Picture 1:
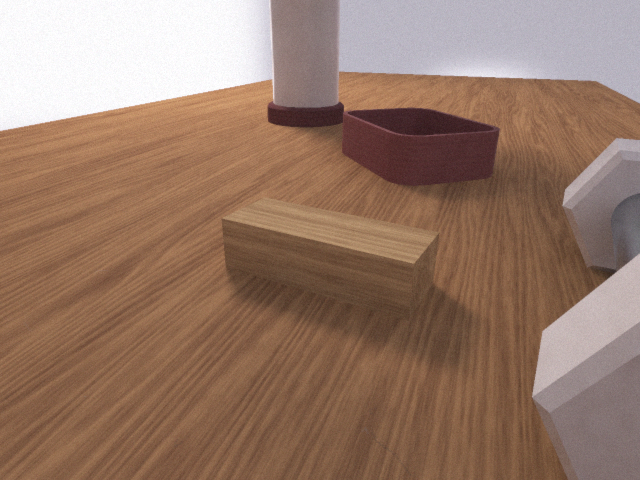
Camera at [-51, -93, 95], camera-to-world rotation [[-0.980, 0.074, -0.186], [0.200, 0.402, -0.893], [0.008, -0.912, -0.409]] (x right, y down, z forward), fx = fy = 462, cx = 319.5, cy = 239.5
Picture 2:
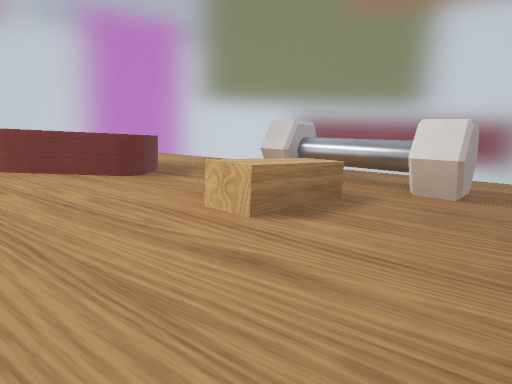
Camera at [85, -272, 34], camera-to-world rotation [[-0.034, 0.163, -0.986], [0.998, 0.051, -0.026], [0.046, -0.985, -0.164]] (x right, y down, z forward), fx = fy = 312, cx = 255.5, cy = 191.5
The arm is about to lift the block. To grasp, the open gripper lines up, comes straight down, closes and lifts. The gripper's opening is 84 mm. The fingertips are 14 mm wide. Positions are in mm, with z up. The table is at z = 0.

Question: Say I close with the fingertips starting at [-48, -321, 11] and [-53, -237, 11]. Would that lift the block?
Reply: No
